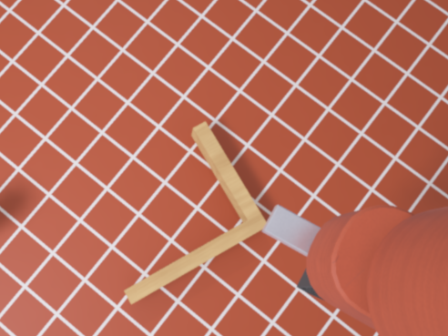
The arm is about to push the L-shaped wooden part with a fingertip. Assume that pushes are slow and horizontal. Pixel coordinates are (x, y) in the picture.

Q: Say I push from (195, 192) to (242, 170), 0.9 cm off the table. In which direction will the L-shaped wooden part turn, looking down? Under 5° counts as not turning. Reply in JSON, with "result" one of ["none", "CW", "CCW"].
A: {"result": "CW"}
